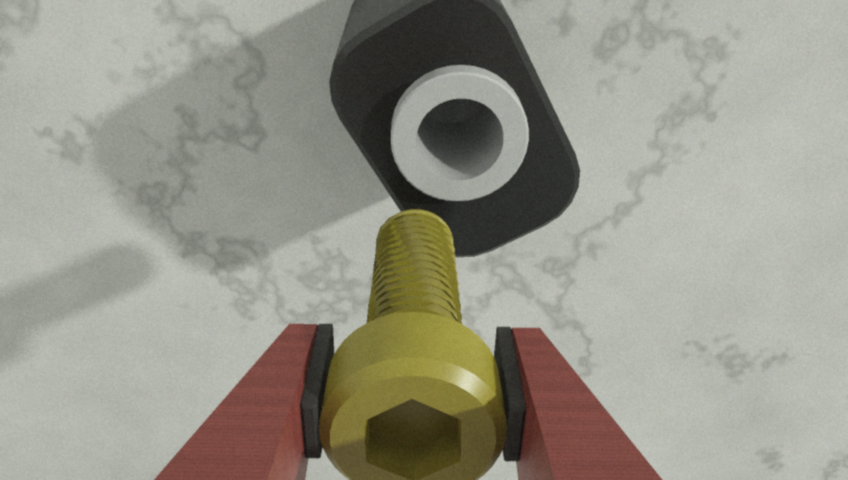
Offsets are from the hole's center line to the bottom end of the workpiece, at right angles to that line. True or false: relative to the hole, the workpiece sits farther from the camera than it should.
True
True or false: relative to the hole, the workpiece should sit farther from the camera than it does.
False
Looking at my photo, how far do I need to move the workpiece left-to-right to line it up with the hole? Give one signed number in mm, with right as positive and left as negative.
+10.4 mm
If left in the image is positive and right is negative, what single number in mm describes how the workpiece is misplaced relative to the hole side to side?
+10.4 mm
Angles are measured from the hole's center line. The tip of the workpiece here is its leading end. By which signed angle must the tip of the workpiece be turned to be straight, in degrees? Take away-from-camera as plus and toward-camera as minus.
-4°
